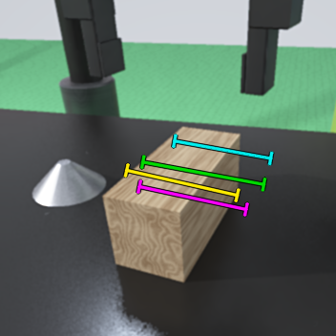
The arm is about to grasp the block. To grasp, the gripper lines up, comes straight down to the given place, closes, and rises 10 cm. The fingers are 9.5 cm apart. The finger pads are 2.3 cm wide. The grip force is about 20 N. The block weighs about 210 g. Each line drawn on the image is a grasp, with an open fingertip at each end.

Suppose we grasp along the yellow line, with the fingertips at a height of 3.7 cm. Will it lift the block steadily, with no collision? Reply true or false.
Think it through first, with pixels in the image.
Open fingertips: (126, 170) and (237, 195)
Way in: clear.
The fingers overlap it by 1.9 cm from their tips.
Width at the pads: 5.3 cm
Once gripped, the pads press on it head-on.
Weight: about 210 g
Center of mass: (183, 193), 0.1 cm horizontally from the middle of where it's gripped
The pads can hold that.
Answer: true
